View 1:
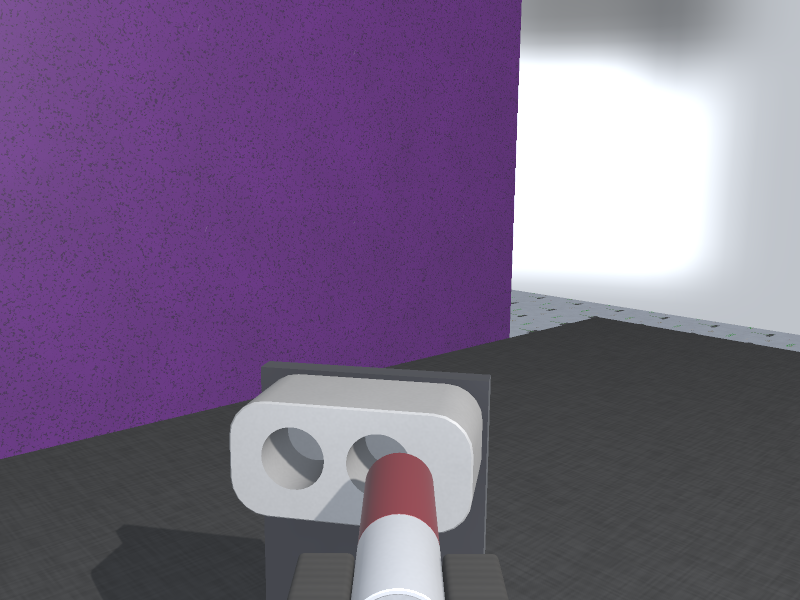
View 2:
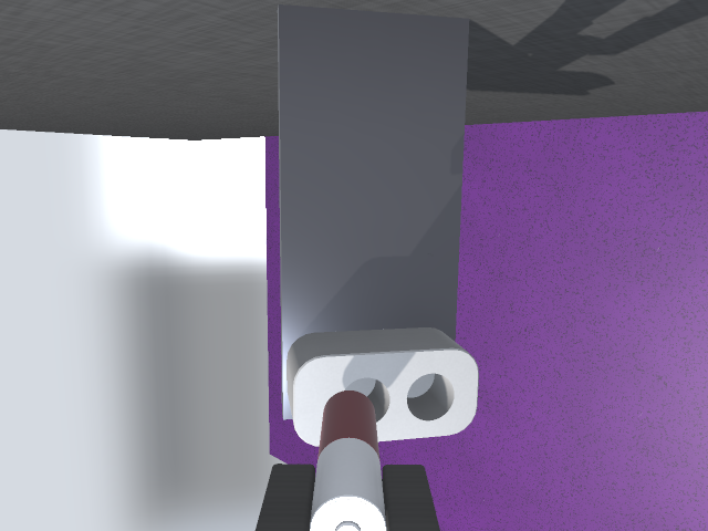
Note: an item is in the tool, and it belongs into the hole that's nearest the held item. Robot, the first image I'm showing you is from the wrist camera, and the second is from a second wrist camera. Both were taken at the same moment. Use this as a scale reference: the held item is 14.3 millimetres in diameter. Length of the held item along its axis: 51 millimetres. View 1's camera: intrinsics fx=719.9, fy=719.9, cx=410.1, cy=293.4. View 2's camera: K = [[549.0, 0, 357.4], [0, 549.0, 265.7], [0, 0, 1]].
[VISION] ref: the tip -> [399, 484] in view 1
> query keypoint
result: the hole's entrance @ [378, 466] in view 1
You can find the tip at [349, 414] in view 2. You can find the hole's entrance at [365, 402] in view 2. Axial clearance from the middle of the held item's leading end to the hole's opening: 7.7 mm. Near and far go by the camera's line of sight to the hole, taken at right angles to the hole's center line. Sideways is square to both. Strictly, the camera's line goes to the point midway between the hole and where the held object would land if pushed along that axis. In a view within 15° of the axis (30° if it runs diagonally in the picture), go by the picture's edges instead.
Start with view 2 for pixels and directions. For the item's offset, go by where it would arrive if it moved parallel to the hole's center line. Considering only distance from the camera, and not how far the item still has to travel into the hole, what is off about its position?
It is too close to the camera
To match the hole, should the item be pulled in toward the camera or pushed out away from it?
Pushed out
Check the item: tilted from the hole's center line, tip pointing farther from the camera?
Yes
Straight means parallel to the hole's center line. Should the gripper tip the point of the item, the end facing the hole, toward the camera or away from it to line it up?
Toward the camera
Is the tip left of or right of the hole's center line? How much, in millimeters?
Left, 5.6 mm
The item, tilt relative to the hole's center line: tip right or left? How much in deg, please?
Right, 10 degrees
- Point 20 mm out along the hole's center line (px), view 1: [355, 507]
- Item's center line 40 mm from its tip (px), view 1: [398, 595]
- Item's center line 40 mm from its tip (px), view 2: [348, 499]
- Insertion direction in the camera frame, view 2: [-0.20, -0.17, 0.96]
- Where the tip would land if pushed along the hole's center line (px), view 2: [344, 403]
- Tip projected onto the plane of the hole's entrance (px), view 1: [406, 469]
